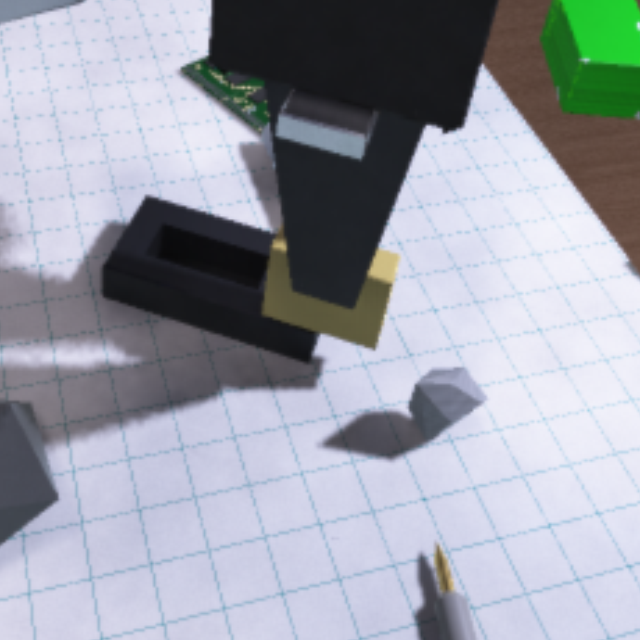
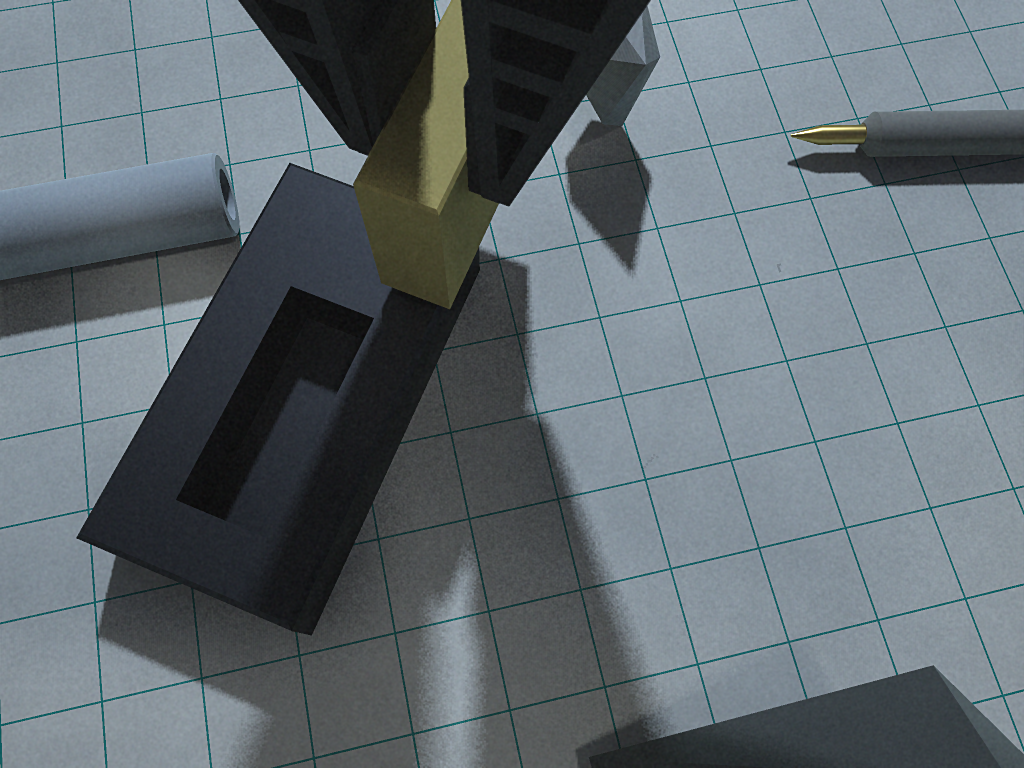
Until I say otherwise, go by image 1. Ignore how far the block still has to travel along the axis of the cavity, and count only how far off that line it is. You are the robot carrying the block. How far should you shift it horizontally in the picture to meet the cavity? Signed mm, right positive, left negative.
-37.5 mm

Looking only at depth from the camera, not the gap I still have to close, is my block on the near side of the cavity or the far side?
It's on the near side.

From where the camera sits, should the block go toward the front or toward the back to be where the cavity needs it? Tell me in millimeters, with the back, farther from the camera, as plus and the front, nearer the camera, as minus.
+21.4 mm
